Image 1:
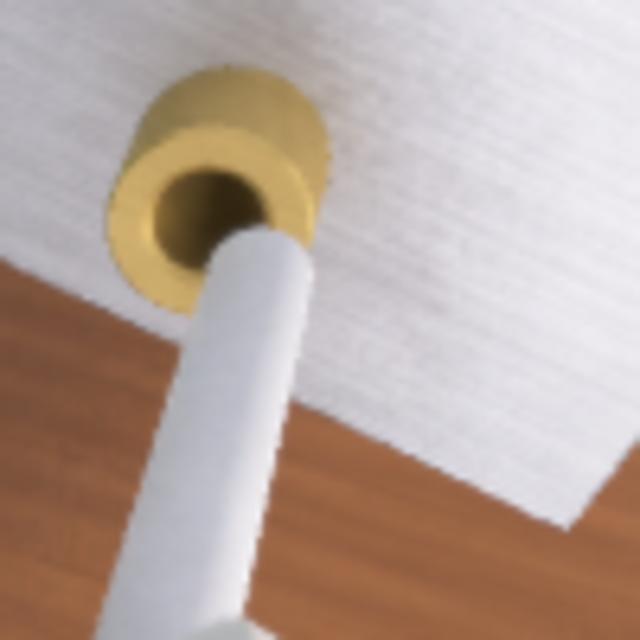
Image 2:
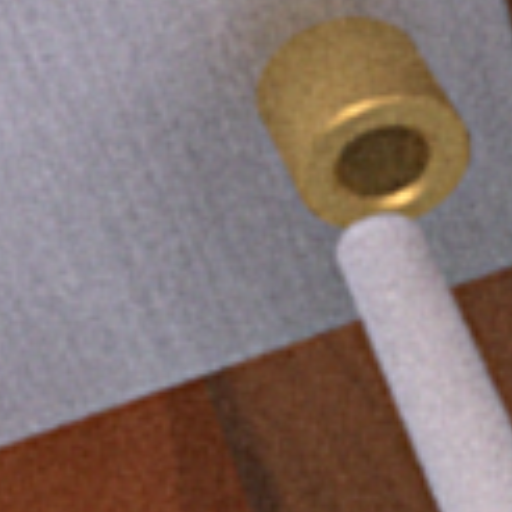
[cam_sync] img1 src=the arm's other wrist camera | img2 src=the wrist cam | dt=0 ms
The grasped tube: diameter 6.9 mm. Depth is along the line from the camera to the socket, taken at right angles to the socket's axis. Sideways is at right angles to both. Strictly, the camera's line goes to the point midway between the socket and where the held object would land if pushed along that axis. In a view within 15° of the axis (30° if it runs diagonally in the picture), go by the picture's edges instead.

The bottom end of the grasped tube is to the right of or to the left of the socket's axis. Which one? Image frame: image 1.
right
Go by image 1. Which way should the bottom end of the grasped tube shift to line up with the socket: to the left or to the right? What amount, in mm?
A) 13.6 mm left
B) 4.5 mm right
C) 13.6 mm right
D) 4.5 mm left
D
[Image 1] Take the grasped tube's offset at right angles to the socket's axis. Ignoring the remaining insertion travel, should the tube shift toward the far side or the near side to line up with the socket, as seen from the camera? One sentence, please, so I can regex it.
It should shift toward the far side.
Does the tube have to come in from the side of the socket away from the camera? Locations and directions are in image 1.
No
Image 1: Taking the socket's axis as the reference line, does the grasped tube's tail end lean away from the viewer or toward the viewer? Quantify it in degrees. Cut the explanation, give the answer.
toward, 3.5°
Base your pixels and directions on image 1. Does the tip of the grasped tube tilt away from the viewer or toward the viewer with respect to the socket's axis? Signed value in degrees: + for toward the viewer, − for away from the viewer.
-3.5
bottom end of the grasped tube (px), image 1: (259, 277)
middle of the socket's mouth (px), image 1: (206, 226)
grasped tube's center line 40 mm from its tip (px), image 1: (185, 559)
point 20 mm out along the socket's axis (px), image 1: (163, 352)
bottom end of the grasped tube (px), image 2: (380, 246)
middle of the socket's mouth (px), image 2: (385, 167)
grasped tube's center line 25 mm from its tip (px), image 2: (483, 484)
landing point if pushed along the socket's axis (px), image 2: (329, 152)
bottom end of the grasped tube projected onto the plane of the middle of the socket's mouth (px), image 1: (281, 203)
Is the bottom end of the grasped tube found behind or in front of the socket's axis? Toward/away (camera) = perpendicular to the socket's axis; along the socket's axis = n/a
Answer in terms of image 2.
in front
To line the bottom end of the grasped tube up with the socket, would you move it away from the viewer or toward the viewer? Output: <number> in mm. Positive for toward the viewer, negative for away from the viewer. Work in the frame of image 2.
-4.2
